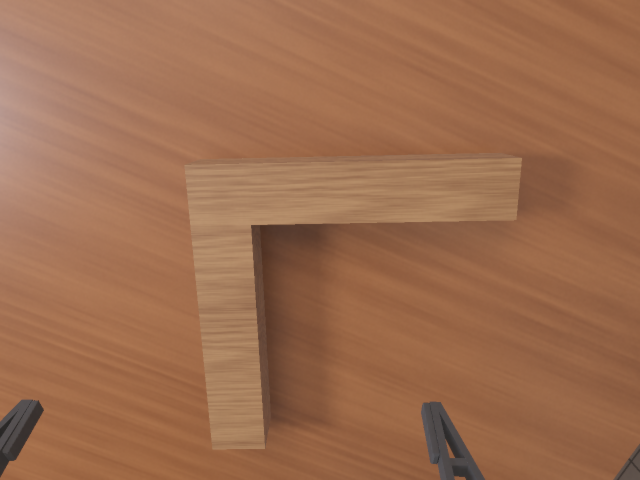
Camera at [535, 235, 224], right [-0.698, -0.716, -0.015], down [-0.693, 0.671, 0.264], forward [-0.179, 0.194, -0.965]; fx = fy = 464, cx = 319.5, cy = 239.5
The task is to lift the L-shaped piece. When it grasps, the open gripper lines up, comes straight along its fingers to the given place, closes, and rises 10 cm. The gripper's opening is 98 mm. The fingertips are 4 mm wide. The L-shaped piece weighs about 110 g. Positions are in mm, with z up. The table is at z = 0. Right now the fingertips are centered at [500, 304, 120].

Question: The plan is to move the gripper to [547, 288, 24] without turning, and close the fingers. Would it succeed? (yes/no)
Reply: no
